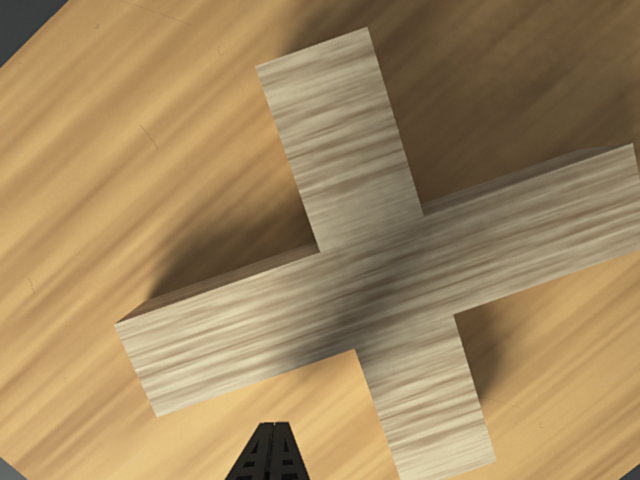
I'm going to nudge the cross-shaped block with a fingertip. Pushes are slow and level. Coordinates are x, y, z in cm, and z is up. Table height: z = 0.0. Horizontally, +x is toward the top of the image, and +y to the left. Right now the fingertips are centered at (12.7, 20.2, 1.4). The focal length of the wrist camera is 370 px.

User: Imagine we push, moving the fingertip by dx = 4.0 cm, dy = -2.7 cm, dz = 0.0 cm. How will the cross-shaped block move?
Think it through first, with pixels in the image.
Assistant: The push goes from (274, 435) to (364, 309).
In the image, it goes mostly up.
The center of mass is at (380, 275). Projected to the push's height, it's at (384, 279).
The push's line passes through the center of mass.
Pushing up, through the center of mass, slides it with almost no turn.
Answer: It slides along with almost no turn.
